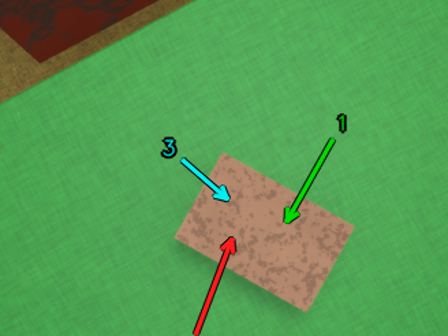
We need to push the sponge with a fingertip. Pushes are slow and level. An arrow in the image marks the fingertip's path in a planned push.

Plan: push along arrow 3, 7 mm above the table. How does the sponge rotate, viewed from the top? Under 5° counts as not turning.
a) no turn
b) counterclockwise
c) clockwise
a
